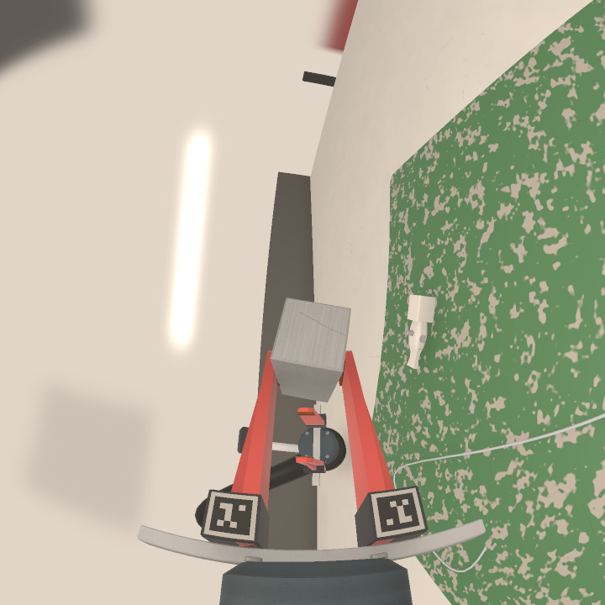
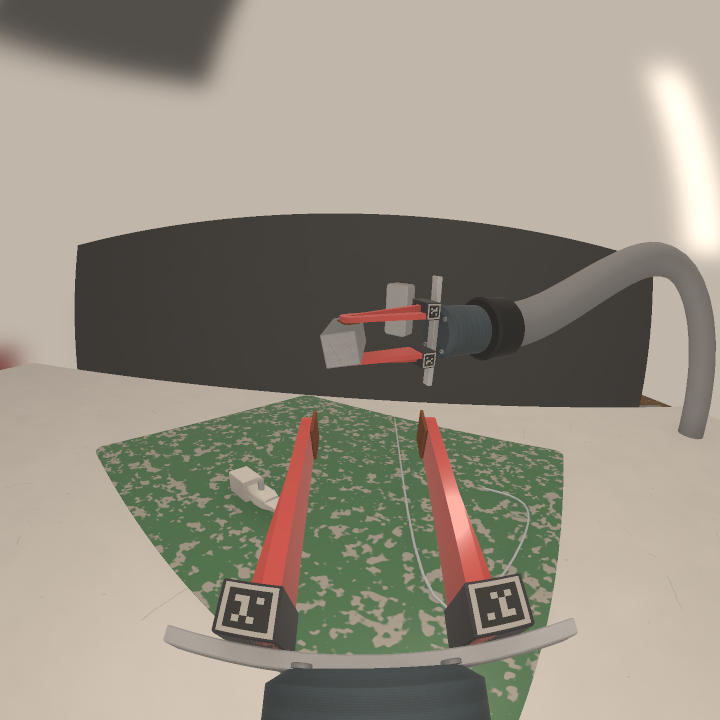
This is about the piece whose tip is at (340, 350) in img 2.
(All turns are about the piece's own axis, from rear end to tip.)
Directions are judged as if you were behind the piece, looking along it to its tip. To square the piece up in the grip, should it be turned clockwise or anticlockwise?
Anticlockwise
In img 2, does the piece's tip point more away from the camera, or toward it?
Toward
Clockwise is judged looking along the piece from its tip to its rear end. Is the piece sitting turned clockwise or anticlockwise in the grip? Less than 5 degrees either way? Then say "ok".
Anticlockwise
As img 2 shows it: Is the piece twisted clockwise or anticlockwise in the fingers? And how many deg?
Anticlockwise, 11 degrees
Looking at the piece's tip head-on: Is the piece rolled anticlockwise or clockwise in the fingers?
Anticlockwise
